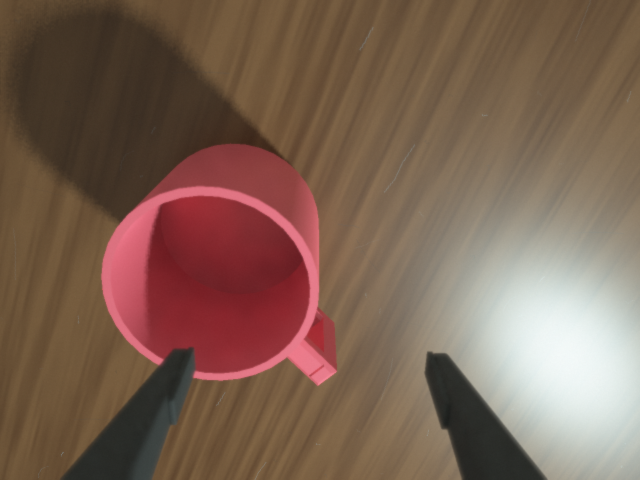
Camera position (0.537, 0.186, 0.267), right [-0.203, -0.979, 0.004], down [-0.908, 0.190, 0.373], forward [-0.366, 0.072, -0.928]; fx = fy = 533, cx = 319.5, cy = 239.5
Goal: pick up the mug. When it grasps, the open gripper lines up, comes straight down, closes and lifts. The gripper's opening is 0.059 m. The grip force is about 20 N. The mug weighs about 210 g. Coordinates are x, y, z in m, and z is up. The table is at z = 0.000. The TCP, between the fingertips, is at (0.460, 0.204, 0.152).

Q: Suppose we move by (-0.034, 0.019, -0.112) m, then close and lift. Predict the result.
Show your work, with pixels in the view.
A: Open fingertips: (227, 288) and (351, 290)
Their height above the table: 0.040 m
Way in: clear.
The fingers overlap it by 0.037 m from their tips.
Width at the pads: 0.007 m
Once gripped, the pads press on it head-on.
Weight: about 210 g
Center of mass: (237, 255), 0.036 m horizontally from the middle of where it's gripped
The pads can hold that.
Answer: It's held firmly, and lifts cleanly.

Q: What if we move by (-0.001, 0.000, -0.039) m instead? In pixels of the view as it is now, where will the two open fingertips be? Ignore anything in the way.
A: (221, 291) and (403, 294)

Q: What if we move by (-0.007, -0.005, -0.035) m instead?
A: (238, 309) and (422, 313)

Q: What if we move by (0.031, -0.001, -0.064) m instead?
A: (210, 177) and (380, 180)
